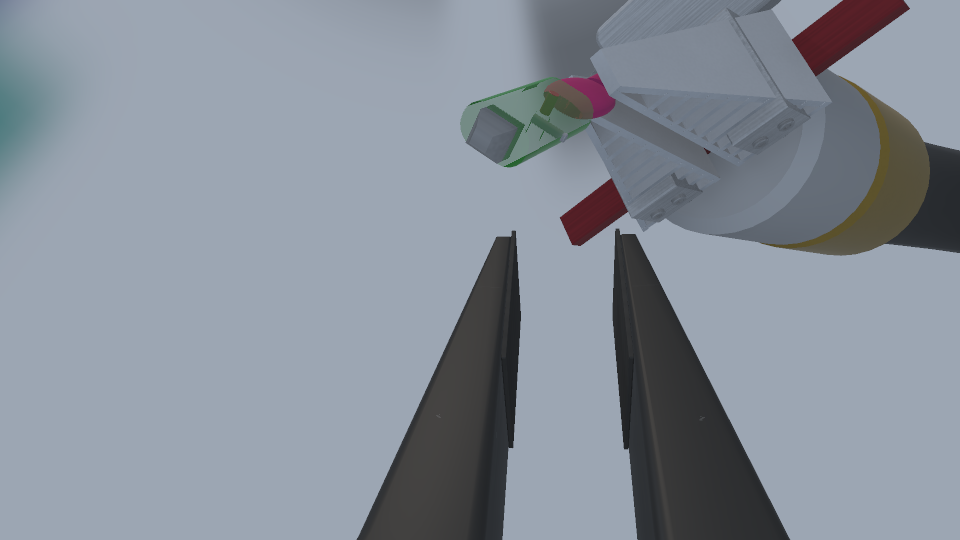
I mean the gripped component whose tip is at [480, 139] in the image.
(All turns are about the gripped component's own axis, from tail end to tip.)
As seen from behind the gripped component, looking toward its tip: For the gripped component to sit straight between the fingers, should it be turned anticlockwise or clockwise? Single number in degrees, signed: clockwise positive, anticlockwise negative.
-21
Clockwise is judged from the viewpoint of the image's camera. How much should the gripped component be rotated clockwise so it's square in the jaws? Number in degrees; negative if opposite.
21
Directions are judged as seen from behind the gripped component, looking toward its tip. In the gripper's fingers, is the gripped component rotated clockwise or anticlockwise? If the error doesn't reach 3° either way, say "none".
Clockwise
